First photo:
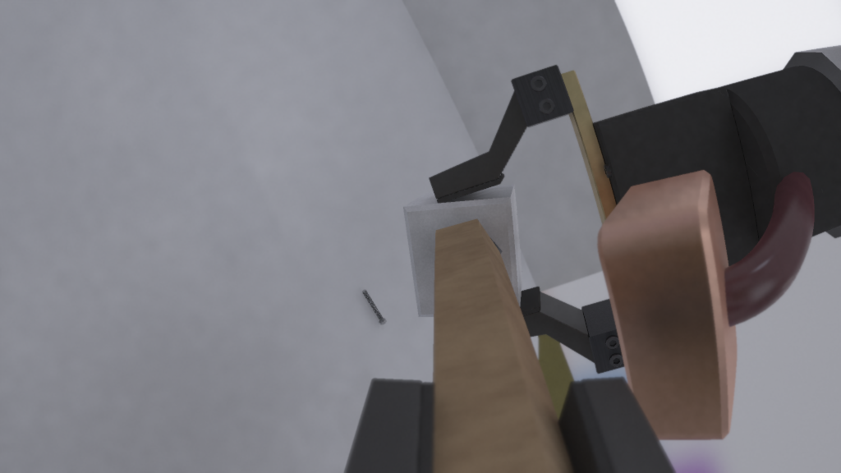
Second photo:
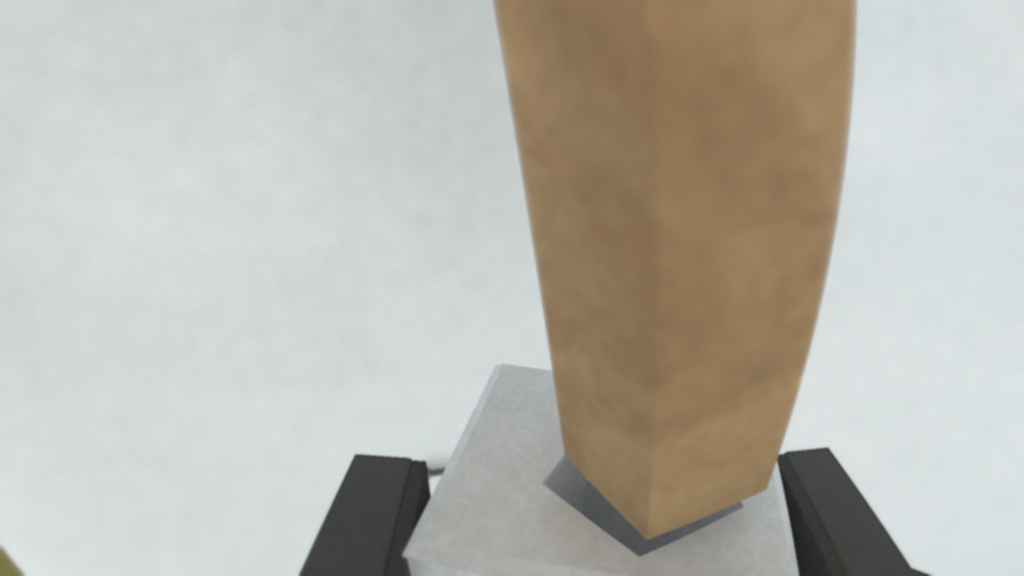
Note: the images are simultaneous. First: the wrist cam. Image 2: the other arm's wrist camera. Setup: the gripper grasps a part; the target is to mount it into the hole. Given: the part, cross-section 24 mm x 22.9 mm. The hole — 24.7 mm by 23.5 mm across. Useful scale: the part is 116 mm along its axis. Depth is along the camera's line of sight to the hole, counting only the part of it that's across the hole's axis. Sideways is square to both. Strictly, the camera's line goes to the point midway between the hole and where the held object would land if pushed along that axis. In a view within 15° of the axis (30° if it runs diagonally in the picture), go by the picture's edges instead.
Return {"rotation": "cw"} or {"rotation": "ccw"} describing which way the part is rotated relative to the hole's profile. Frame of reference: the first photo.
{"rotation": "cw"}
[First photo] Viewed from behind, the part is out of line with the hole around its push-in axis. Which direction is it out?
Clockwise
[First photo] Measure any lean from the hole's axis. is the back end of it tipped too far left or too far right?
right
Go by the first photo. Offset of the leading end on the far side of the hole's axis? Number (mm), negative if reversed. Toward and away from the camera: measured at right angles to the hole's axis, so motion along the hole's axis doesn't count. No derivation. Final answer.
-1.9
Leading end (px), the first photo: (464,251)
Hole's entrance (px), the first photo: (466,253)
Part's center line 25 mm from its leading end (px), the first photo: (469,281)
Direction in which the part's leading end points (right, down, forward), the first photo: [0.03, -0.32, 0.95]
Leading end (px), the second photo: (670,448)
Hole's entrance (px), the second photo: (645,474)
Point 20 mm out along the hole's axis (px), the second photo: (673,336)
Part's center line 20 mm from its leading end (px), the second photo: (679,317)
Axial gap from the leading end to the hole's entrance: 4.8 mm
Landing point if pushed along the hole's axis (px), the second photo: (663,476)
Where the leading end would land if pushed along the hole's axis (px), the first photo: (466,247)
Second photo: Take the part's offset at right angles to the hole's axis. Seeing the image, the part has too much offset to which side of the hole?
The right
